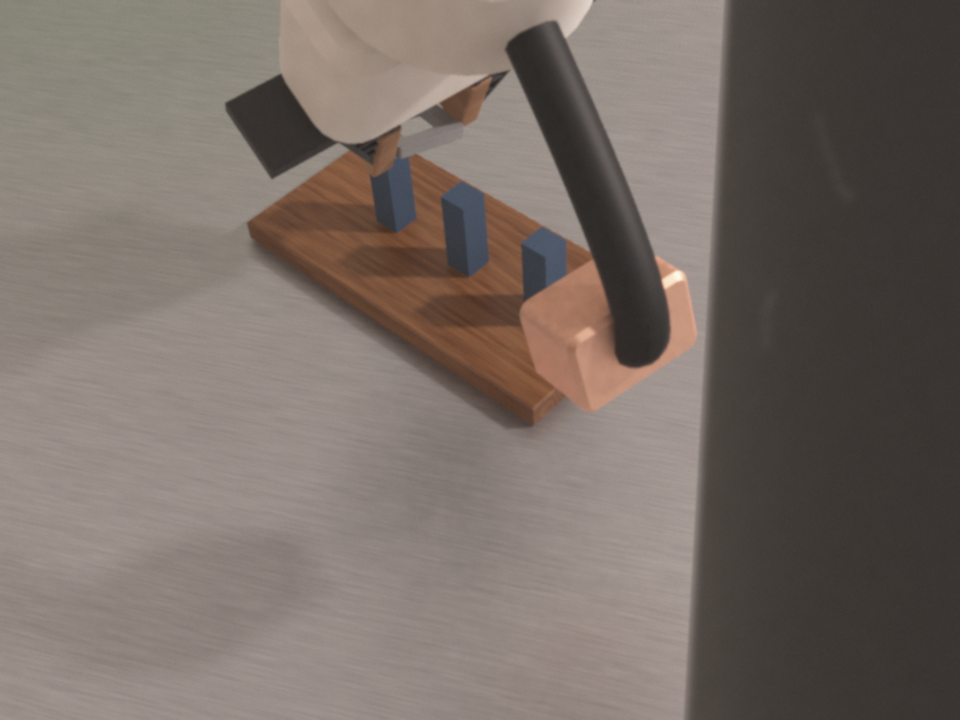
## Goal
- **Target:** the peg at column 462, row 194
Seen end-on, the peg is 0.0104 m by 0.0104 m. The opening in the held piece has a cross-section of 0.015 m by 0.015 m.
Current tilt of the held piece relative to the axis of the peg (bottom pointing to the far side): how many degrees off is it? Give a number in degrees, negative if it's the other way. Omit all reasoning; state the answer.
-8
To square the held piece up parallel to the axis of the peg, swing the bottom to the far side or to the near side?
Far side
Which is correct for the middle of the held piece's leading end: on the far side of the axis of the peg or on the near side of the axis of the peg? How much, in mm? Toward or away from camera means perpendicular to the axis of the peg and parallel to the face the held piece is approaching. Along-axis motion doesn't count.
Far side, 5.7 mm
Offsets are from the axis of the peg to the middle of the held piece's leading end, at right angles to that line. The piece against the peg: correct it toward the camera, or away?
toward the camera
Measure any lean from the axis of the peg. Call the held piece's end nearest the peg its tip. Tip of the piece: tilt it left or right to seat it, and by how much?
Right by 5°
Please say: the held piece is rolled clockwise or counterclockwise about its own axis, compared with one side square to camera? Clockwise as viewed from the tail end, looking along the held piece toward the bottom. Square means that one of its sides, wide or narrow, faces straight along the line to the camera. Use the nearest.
Counterclockwise
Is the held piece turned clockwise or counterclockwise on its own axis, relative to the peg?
Clockwise
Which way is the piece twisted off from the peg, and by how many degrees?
Clockwise, 13°
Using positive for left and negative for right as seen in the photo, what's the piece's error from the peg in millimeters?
+14.2 mm
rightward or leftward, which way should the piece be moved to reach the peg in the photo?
rightward
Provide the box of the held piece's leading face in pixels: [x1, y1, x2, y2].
[359, 105, 465, 160]
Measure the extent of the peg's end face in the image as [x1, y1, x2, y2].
[440, 180, 484, 209]
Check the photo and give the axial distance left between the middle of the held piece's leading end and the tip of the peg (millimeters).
23.9 mm
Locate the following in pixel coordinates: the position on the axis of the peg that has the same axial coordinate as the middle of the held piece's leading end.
(457, 138)
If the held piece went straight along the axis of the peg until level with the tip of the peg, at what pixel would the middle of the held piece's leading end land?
(419, 188)
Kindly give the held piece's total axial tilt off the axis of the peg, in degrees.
9 degrees
